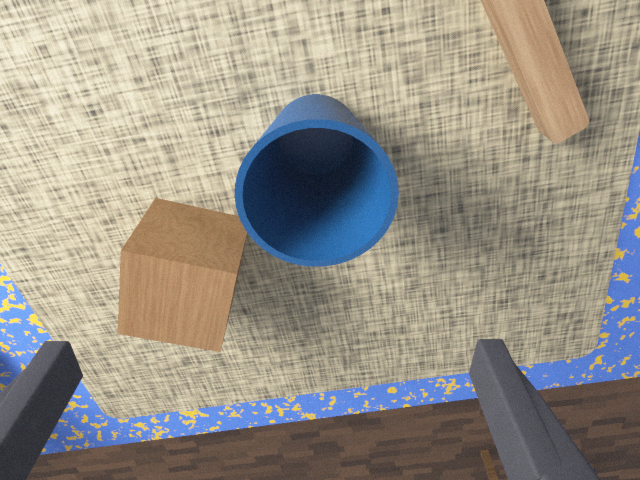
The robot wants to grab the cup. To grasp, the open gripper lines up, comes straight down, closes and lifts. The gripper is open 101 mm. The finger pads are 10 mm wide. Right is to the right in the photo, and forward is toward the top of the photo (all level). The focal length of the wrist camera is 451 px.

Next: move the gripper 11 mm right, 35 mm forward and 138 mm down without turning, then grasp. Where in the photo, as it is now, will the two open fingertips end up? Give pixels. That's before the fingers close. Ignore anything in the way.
(208, 86) and (421, 87)

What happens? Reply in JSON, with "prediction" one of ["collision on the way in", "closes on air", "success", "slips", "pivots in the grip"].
{"prediction": "slips"}
